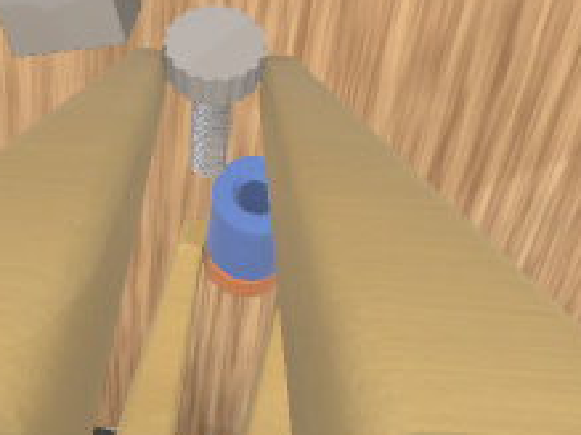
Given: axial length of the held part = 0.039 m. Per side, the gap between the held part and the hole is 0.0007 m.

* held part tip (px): [208, 163]
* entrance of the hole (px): [257, 194]
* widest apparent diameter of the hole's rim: 39 px
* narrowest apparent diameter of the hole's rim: 33 px
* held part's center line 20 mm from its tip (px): [211, 106]
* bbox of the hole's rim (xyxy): [237, 177, 276, 211]
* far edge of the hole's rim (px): [259, 178]
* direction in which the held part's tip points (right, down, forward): [0.00, 0.67, 0.74]
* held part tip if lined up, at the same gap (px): [268, 142]
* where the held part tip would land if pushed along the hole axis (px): [201, 214]

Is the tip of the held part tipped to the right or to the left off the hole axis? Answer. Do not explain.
right

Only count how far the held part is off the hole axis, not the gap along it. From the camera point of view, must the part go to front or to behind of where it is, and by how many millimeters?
To behind, 8 mm
